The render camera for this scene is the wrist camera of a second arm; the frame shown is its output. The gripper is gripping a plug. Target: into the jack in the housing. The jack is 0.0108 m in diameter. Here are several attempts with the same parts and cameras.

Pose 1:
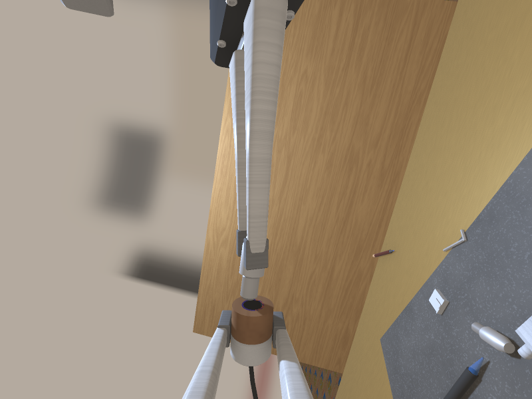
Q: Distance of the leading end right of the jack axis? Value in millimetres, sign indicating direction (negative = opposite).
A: -2.7

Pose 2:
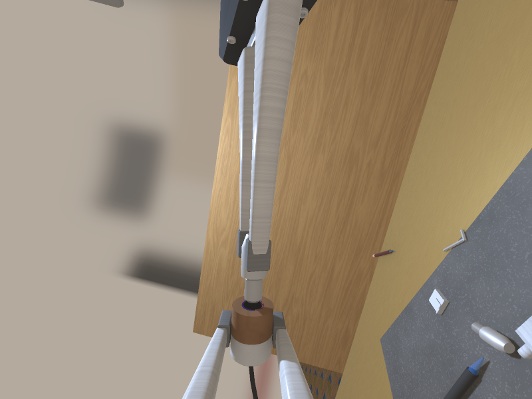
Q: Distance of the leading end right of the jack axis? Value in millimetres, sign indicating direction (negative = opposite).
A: 0.0

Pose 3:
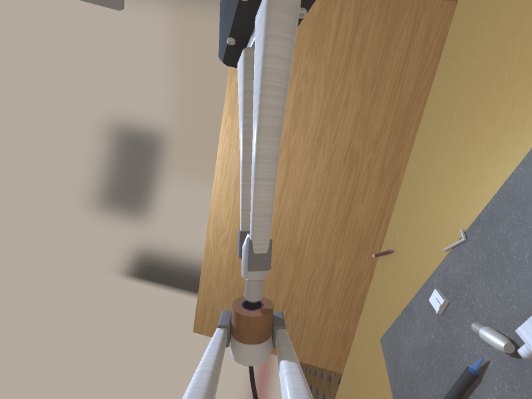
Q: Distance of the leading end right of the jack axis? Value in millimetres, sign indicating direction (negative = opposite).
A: 0.0

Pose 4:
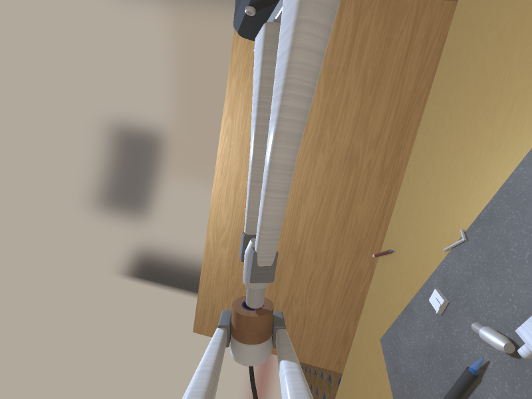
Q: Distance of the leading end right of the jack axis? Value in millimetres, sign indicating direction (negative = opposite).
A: 1.0

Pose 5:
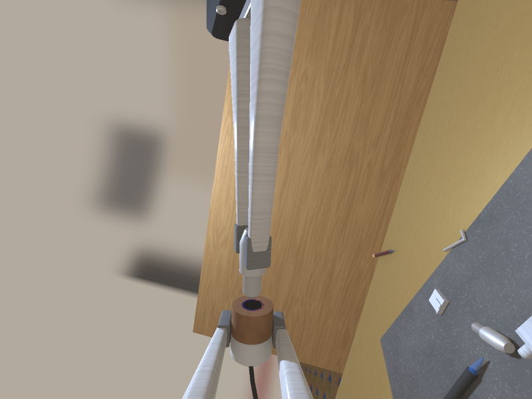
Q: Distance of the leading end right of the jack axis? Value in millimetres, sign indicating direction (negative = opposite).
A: -0.9

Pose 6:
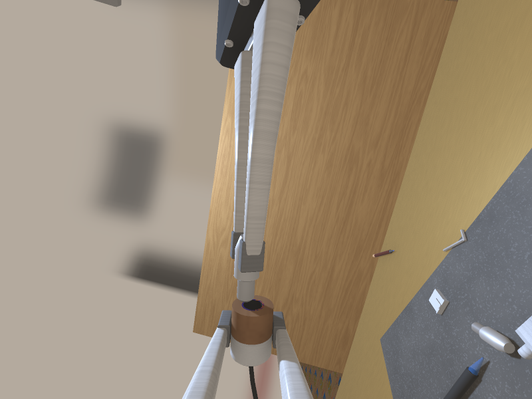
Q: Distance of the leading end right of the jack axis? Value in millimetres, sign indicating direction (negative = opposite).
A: -4.5

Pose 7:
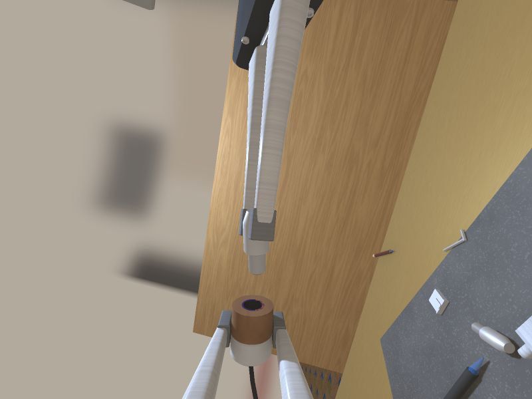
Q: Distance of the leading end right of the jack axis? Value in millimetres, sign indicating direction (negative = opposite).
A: 1.7

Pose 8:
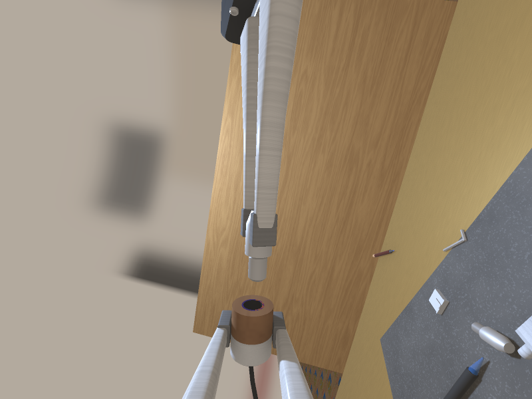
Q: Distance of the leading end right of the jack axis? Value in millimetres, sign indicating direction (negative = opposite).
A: 1.6
